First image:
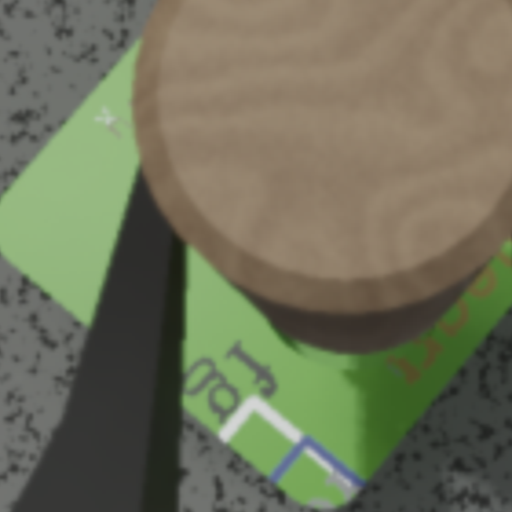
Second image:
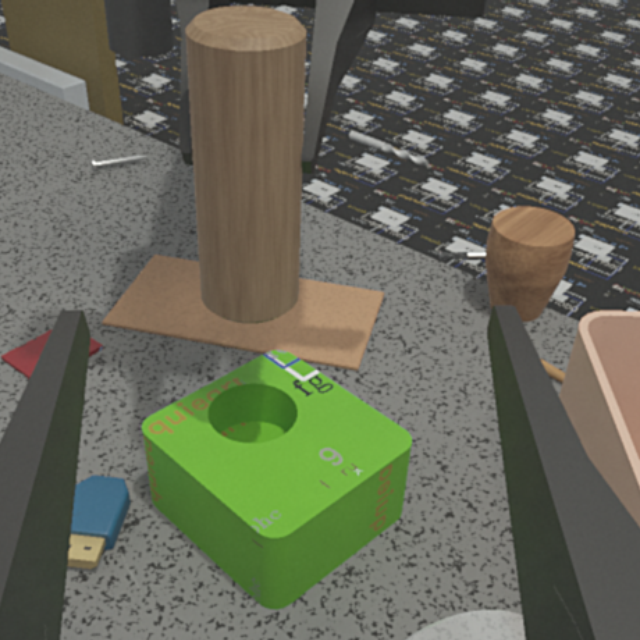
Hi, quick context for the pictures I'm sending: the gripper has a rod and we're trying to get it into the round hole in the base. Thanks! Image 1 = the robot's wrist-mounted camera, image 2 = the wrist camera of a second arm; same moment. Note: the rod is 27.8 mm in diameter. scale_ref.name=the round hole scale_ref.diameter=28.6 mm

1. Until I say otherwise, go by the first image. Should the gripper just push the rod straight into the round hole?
Yes. It's lined up and straight, so guide it straight in.

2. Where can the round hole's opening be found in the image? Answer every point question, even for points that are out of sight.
(353,268)

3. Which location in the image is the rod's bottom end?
(354,232)

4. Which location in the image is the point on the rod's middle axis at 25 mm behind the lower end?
(352,202)

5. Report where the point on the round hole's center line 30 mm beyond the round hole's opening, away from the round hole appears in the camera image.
(353,245)

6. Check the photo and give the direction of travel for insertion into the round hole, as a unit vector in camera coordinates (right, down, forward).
[-0.03, 0.10, 0.99]

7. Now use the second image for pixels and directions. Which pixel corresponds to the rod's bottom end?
(250,299)

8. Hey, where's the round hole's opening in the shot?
(252,412)

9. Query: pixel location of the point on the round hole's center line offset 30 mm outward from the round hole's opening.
(251,336)

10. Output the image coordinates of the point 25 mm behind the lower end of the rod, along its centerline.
(249,221)

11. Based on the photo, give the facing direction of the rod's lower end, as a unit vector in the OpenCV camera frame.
[-0.04, 0.77, 0.63]

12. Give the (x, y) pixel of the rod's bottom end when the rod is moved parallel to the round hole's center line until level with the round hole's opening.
(252,412)

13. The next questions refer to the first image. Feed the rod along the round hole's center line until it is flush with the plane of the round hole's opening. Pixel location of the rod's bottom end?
(354,268)
